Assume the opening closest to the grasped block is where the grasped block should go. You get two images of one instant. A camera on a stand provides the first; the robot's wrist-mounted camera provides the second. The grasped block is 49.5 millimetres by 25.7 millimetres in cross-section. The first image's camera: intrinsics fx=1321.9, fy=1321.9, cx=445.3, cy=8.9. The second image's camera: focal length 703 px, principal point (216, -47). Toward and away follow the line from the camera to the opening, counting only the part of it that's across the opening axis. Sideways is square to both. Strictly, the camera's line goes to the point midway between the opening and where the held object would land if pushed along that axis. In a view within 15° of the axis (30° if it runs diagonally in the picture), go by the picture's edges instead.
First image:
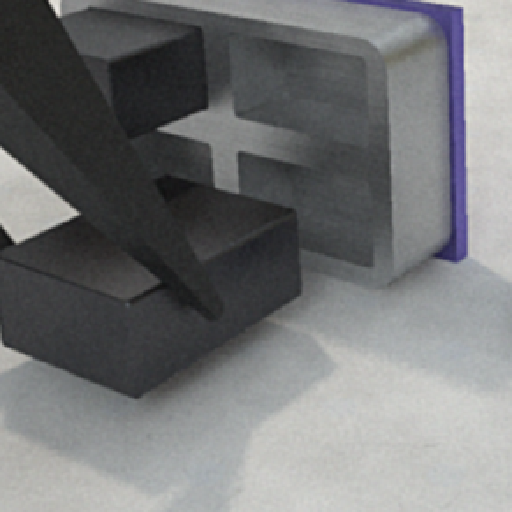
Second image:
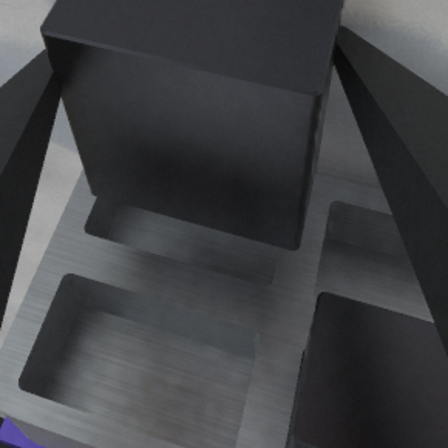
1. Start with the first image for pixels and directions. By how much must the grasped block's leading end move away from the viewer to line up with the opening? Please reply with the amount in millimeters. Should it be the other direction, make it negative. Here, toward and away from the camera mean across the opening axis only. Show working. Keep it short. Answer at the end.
The first image: leading end at (231, 233), opening at (303, 208)
The second image: leading end at (206, 172), opening at (189, 210)
Let g be the gap along the axis, d the offset away from the first image's camera, and s the offset downward in the first image
s ≈ -3.3 mm
In the first image it looks 20.5 mm out along the axis: 0.72 g + 0.69 d = 20.5
In the second image it looks 4.9 mm across the axis (right is positive): 0.99 d - 0.17 s = 4.9
Solving: g = 24.3 mm, d = 4.4 mm
Answer: -4.4
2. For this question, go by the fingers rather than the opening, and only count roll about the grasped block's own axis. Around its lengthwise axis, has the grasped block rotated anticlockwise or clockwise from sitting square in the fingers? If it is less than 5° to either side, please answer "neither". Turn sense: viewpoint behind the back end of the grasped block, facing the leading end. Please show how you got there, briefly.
Across its leading end, its midline runs from (228, 191) to (234, 273)
Square in the fingers, that would run from (217, 191) to (246, 274)
So it's rolled about 20° clockwise
Answer: Clockwise
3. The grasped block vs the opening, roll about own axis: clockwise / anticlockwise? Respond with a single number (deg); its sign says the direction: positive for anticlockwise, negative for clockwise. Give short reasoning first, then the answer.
Across its leading end, its midline runs from (228, 191) to (234, 273)
Matched to the opening, that would run from (228, 191) to (234, 273)
So it's rolled about 0°
Answer: 0
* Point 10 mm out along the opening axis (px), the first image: (280, 220)
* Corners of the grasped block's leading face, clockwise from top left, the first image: (165, 174), (297, 210), (302, 294), (172, 254)
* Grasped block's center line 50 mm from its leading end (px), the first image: (93, 308)
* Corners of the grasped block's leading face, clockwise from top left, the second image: (130, 105), (317, 151), (296, 250), (91, 193)
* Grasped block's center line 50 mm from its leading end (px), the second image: (198, 41)
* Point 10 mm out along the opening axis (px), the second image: (187, 192)
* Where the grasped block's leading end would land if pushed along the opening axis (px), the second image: (209, 217)
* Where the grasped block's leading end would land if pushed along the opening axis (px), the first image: (288, 203)
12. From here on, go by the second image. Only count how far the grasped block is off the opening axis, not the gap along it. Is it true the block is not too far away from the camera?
Yes
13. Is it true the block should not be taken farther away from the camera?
No
